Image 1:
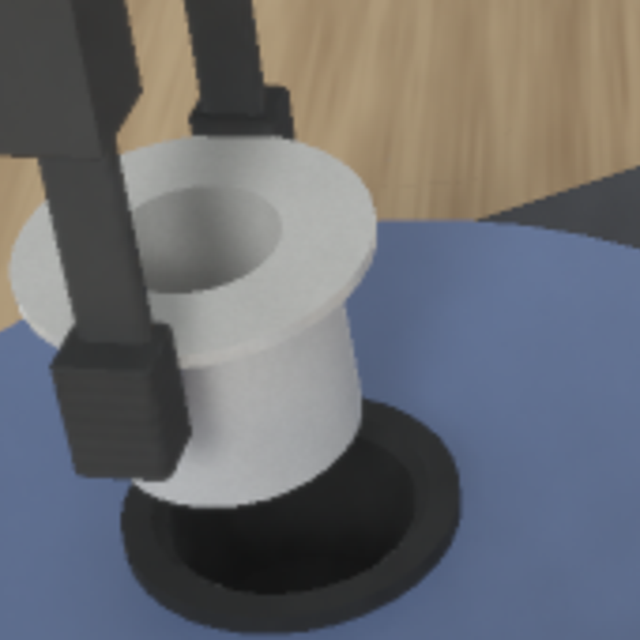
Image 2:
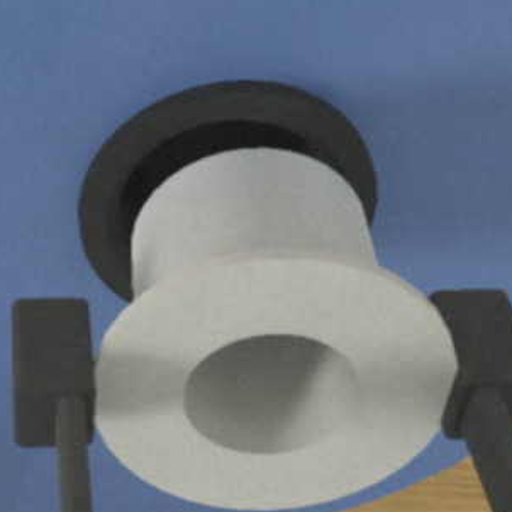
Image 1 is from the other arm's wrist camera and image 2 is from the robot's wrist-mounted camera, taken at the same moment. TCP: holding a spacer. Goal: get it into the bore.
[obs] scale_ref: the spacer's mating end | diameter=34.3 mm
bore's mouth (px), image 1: (291, 497)
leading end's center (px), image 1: (238, 418)
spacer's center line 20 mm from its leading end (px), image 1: (211, 307)
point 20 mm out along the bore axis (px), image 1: (274, 387)
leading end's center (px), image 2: (247, 244)
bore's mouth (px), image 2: (226, 217)
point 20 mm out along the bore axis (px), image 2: (246, 301)
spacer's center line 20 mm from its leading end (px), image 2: (261, 335)
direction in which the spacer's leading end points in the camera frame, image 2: [0.07, -0.66, 0.75]
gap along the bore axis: 13.8 mm
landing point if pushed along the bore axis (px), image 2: (233, 187)
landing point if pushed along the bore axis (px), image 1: (251, 493)

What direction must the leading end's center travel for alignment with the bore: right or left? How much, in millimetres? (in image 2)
2.1 mm left

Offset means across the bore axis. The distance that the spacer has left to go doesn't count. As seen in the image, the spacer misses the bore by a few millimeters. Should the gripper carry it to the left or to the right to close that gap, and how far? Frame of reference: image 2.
To the left, 2.1 mm

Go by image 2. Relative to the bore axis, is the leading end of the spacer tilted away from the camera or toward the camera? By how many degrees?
2.5° away

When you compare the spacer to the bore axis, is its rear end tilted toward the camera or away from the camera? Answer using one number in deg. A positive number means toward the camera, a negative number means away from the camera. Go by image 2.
2.5

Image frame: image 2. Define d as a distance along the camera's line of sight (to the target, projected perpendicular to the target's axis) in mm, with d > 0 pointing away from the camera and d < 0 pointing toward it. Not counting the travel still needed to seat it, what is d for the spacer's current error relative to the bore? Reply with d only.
-5.6

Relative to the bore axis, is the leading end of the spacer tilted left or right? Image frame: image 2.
right

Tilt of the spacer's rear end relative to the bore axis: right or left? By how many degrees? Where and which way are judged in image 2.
3.4° left

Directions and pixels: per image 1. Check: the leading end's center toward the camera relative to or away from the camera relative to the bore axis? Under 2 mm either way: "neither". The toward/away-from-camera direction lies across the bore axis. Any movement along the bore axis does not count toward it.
away

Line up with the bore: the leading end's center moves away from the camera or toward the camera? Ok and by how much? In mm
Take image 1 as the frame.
2.5 mm toward
